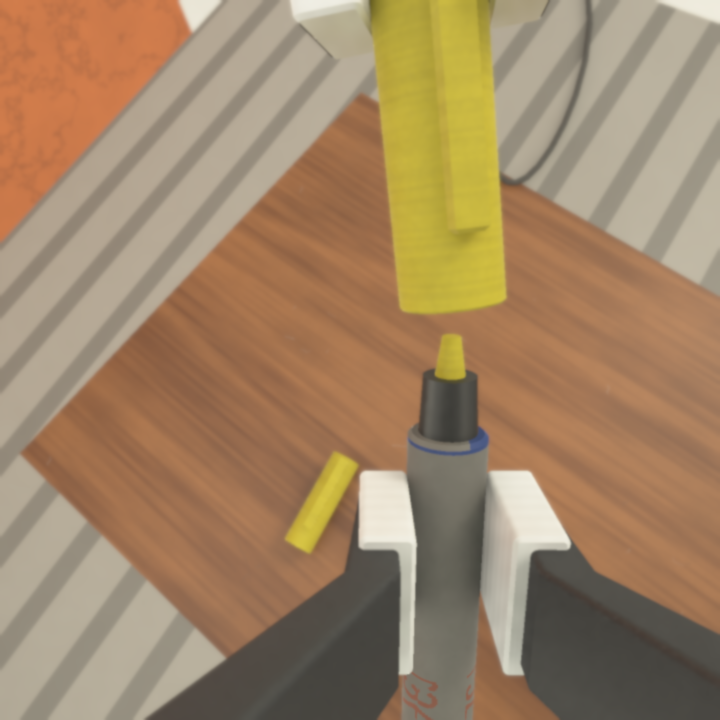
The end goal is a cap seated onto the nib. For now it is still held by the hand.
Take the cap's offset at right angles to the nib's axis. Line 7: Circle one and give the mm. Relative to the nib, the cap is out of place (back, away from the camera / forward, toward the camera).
Forward, toward the camera, 7.8 mm
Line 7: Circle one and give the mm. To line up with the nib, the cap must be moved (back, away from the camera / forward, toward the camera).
Back, away from the camera, 7.8 mm
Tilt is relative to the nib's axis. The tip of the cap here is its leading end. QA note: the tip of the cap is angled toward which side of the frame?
Right
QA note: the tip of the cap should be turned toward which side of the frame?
Left
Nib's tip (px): (451, 336)
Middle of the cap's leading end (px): (452, 304)
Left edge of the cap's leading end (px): (400, 308)
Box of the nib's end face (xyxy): [442, 334, 461, 338]
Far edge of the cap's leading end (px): (452, 296)
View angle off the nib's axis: 77 degrees
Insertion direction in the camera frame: [0.00, 0.96, 0.26]
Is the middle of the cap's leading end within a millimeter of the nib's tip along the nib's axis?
No
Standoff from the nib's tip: 5.7 mm
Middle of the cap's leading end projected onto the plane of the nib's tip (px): (450, 350)
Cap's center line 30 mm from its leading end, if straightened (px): (463, 27)
